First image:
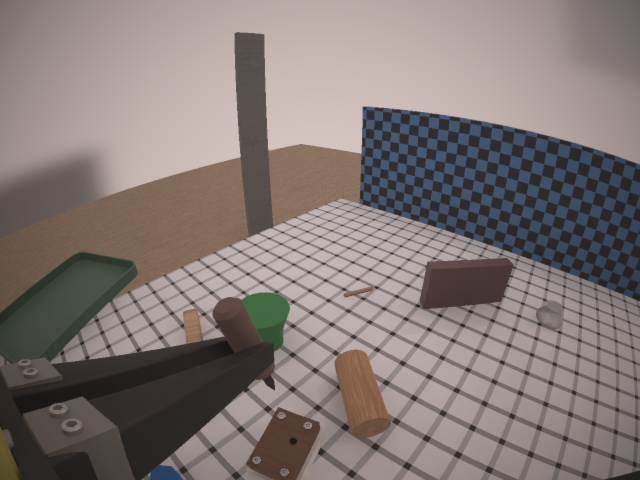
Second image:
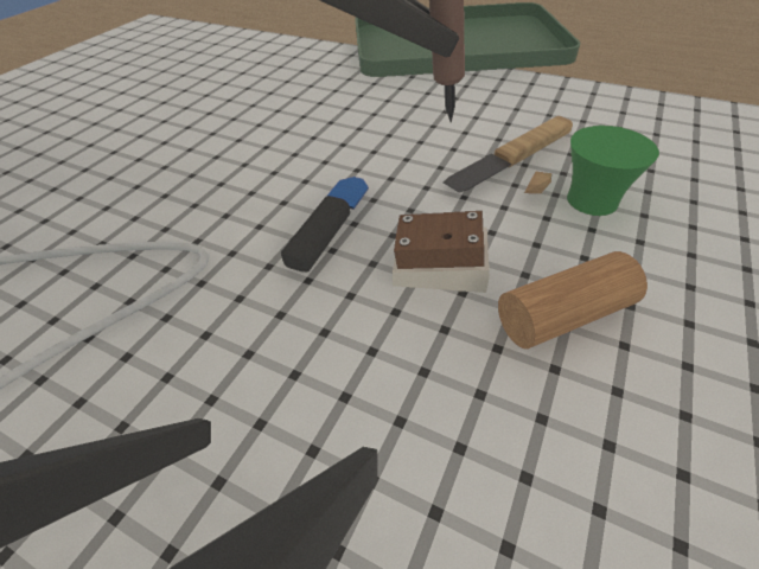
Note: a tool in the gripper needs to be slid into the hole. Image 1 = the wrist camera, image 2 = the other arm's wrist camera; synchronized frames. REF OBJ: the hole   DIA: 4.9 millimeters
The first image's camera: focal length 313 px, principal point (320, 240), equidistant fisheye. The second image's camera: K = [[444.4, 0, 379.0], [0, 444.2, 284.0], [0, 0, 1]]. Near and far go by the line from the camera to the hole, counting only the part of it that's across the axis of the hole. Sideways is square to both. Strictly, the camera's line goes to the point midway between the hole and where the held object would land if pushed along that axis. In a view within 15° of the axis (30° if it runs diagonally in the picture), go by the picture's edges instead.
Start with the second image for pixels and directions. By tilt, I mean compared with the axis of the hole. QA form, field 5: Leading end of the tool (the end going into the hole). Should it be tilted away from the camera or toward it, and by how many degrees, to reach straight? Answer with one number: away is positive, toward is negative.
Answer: 11°

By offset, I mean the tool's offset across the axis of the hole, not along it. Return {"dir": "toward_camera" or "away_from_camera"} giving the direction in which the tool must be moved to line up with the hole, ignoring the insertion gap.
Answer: {"dir": "toward_camera"}

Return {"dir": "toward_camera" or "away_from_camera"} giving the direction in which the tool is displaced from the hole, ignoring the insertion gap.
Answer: {"dir": "away_from_camera"}

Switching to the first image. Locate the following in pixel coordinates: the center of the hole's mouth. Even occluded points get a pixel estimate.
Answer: (292, 440)

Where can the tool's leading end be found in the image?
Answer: (274, 389)

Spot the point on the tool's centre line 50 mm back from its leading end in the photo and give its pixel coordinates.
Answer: (233, 318)

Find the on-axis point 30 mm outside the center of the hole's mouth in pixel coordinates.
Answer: (285, 424)

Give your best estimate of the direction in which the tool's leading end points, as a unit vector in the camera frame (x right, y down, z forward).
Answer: [0.23, 0.84, 0.49]

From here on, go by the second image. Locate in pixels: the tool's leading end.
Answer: (450, 122)

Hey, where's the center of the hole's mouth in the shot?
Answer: (446, 235)

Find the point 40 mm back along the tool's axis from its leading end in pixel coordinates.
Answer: (446, 15)

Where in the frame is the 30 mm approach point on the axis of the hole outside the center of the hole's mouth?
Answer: (443, 188)

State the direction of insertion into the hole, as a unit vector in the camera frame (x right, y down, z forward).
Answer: [0.17, 0.68, 0.71]

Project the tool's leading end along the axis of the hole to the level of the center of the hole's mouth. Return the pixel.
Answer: (456, 230)

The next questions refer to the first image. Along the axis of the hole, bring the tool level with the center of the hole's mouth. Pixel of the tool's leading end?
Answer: (291, 432)

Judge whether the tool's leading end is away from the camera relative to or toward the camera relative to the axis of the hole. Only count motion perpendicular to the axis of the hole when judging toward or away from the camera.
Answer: away

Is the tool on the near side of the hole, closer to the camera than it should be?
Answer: No
